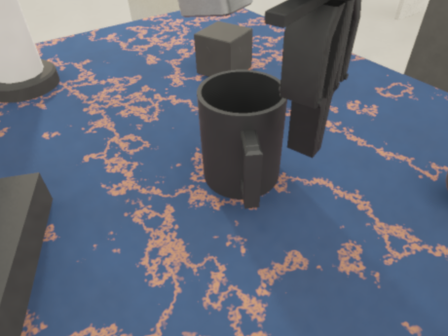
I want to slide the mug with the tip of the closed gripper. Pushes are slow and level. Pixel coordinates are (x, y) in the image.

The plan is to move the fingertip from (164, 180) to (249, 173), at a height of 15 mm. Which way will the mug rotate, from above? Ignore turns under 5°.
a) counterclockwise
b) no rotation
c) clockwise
a
